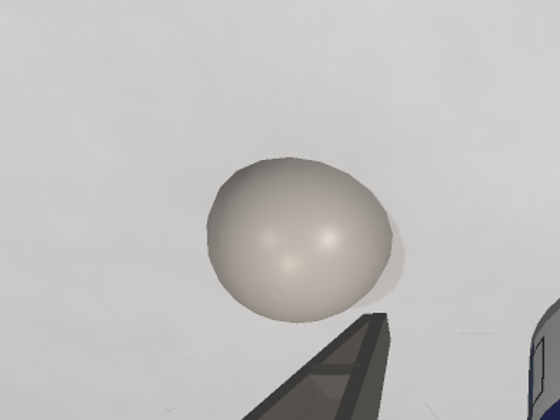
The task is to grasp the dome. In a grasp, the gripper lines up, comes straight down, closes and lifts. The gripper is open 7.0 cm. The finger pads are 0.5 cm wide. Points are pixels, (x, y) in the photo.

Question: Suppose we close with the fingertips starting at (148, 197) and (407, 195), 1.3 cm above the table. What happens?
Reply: A finger catches its edge, and pushes it aside.
